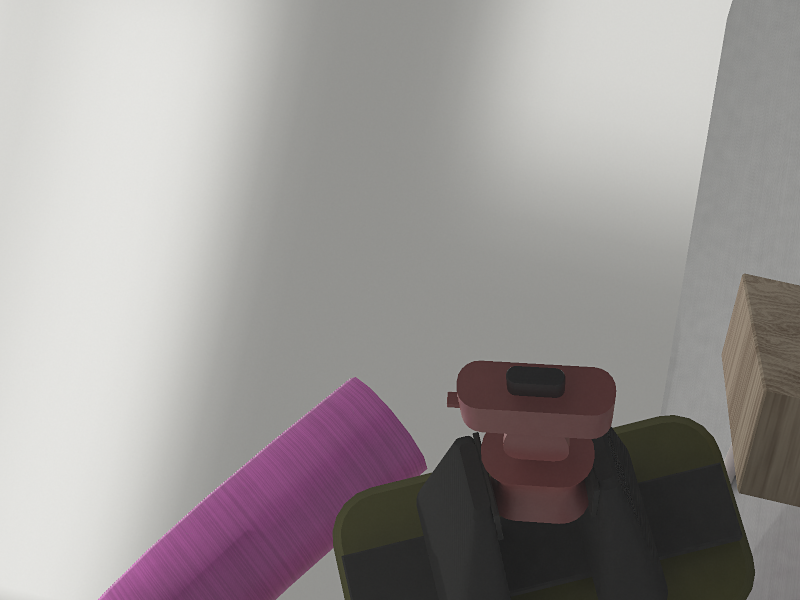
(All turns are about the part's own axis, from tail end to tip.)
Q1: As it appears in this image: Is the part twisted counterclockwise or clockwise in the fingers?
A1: Clockwise

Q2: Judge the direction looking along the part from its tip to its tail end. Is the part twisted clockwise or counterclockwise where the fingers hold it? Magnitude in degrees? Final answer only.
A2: Clockwise, 18°
